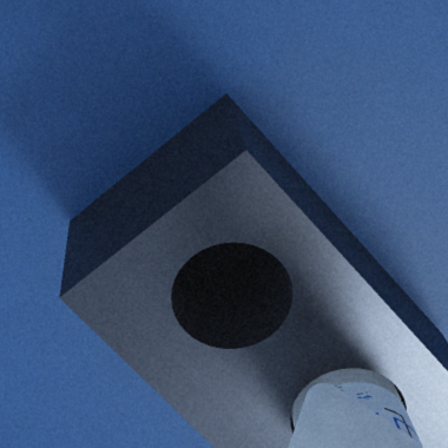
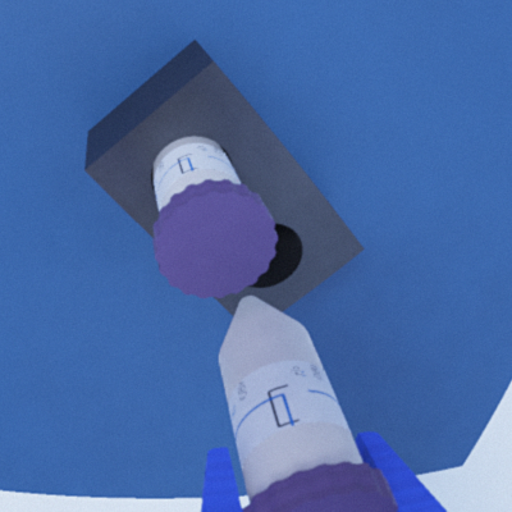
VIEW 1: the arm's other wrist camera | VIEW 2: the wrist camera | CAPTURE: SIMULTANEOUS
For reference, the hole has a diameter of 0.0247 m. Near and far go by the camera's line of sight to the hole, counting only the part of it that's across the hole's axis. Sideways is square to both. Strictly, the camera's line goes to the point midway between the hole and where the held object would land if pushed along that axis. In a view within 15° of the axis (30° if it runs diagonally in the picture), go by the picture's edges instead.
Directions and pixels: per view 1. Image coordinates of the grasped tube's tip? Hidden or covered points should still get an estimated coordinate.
[322, 397]
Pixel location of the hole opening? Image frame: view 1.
[231, 296]
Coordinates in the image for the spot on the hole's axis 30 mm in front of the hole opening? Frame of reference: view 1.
[251, 389]
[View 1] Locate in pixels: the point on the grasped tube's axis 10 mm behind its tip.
[336, 436]
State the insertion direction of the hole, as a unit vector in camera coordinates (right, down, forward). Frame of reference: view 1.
[0.02, -0.32, 0.95]
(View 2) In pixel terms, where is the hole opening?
[266, 256]
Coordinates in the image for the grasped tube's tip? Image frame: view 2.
[249, 304]
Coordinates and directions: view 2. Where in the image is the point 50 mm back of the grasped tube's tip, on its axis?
[292, 439]
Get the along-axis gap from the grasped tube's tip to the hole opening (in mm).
28.6 mm
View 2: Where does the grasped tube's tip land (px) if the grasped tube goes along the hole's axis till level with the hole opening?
[229, 251]
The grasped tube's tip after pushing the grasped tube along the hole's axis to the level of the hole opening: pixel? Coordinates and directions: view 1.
[293, 307]
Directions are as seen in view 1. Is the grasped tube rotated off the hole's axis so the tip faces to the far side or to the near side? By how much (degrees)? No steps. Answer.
0°
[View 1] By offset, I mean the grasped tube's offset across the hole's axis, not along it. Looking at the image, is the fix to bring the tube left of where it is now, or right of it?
The fix is to bring it left.
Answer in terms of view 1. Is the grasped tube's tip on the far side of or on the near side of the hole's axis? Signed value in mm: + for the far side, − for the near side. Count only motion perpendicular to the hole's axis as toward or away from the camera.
5.8
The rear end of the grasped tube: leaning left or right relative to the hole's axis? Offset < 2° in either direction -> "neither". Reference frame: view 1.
neither
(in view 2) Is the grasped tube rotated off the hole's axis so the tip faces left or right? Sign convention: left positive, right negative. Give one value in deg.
-1
